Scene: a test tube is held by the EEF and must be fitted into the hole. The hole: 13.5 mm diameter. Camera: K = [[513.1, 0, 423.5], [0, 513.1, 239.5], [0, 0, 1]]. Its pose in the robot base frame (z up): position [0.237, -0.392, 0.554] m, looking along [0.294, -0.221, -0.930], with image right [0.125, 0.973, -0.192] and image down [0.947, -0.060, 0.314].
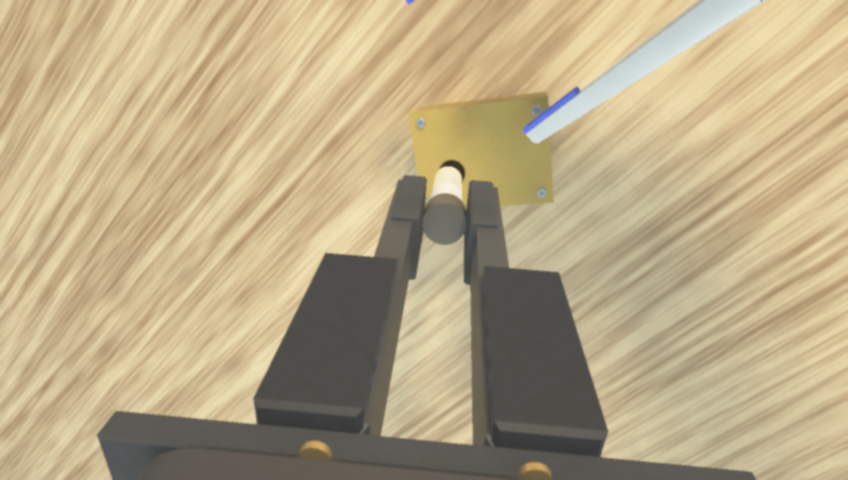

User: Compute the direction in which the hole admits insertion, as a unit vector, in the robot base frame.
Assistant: [0.00, 0.00, -1.00]
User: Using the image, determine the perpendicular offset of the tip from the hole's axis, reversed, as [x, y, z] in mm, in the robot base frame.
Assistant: [0.4, -0.7, 0.0]
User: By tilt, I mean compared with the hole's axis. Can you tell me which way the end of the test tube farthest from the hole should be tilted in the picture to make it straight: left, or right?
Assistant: Left
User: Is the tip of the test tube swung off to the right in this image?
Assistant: No.
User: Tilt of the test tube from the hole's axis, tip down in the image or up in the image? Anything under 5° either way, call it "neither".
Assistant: neither
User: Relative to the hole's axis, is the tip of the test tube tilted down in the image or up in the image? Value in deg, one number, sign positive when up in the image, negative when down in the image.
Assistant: 1
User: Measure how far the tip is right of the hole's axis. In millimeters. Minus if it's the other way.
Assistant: 1
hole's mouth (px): (451, 173)
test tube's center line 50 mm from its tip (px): (445, 209)
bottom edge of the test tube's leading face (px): (447, 191)
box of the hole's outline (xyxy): [438, 160, 465, 186]
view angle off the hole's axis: 14°
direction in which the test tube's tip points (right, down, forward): [0.06, -0.34, 0.94]
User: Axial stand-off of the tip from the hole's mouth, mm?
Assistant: Can't tell exactly from nearly end-on: about 10 to 37 mm. A side view would help.
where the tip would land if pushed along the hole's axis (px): (453, 172)
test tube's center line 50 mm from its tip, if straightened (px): (428, 206)
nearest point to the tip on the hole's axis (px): (446, 180)
